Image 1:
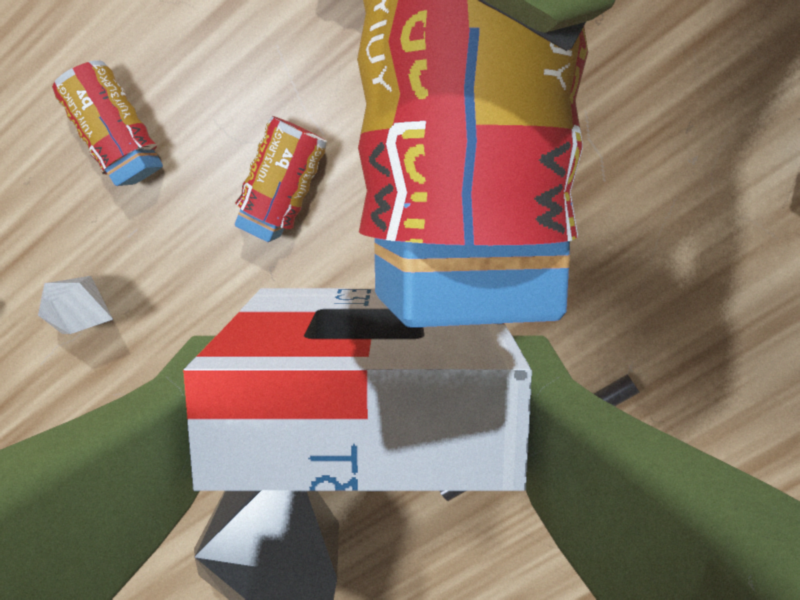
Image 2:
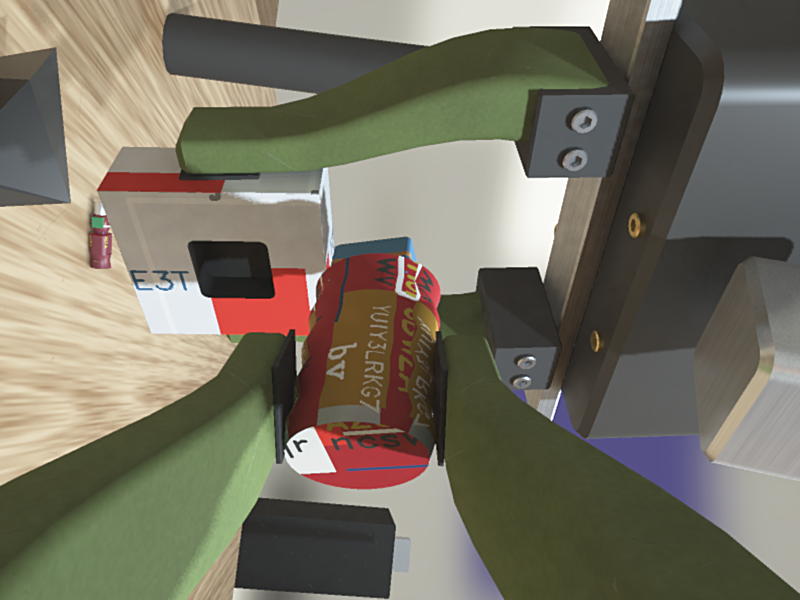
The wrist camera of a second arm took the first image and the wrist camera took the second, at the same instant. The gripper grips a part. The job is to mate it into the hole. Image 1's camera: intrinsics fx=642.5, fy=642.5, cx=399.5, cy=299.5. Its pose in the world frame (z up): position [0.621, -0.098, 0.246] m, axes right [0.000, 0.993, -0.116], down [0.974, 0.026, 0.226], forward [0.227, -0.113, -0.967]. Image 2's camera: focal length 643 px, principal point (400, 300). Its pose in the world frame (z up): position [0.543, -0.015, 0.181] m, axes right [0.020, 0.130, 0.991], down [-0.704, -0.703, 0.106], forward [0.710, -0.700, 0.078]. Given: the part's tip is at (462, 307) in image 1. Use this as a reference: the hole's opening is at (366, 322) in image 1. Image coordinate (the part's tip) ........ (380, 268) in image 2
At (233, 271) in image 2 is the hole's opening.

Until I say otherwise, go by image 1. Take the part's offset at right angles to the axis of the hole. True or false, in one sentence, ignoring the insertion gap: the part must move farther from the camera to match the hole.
True, it must move farther from the camera.
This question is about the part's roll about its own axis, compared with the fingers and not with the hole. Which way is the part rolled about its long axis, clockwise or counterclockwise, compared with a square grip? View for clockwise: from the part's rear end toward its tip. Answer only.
Counterclockwise
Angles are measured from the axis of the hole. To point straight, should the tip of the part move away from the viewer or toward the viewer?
away
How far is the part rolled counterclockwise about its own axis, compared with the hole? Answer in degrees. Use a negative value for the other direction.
12
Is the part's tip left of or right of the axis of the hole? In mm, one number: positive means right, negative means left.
11.3
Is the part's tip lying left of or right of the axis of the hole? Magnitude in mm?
Right, 11.3 mm
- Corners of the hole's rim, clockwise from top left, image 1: (317, 308), (421, 308), (425, 339), (301, 339)
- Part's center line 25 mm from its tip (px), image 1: (468, 32)
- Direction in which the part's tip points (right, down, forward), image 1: [0.00, 0.98, 0.19]
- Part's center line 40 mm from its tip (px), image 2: (358, 446)
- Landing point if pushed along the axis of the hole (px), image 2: (382, 233)
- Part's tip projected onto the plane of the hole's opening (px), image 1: (460, 411)
